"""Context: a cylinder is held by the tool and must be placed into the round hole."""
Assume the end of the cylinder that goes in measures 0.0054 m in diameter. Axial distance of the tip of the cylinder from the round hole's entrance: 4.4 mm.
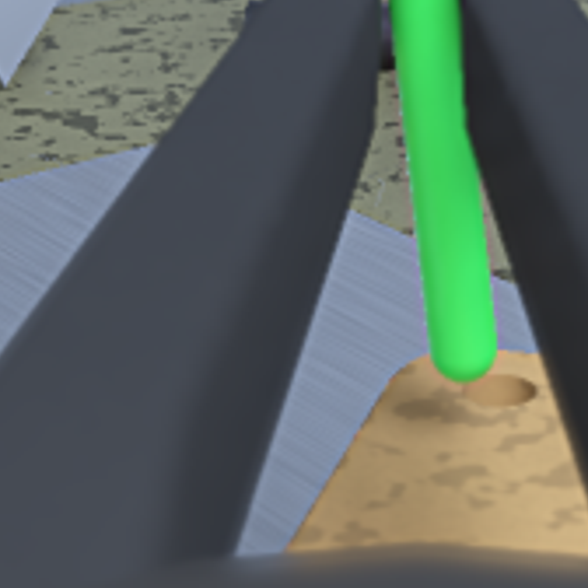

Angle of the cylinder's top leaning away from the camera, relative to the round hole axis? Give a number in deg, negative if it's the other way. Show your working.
Bottom at (466, 379)
20 mm back along its center line: (438, 132)
If it were straight, that would be at (467, 131)
The difference has a component of 0.0 px closer to the camera
At about 4.23 px/mm, that's 0.0 / 4.23 = 0.0 mm
Its top leans asin(0.0 / 20) = 0° that way
Answer: 0

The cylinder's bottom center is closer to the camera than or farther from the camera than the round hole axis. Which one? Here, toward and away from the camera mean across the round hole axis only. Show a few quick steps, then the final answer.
Bottom at (466, 379), round hole at (499, 390)
Gap along the axis ≈ 4.4 mm
Pushed straight in, it lands at (466, 432)
Its miss has a component of 42.7 px closer to the camera
Scale that way ≈ 5.53 px/mm
Offset = 42.7 / 5.53 = 7.7 mm
Answer: closer

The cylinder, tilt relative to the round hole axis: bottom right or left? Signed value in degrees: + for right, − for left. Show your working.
Bottom at (466, 379)
20 mm back along its center line: (438, 132)
If it were straight, that would be at (467, 131)
The difference has a component of 28.4 px left
At about 13.0 px/mm, that's 28.4 / 13.0 = 2.2 mm
Its top leans asin(2.2 / 20) = 6° that way, so its bottom points right
Answer: +6
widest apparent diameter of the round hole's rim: 76 px
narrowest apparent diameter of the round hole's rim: 33 px
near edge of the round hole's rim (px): (499, 407)
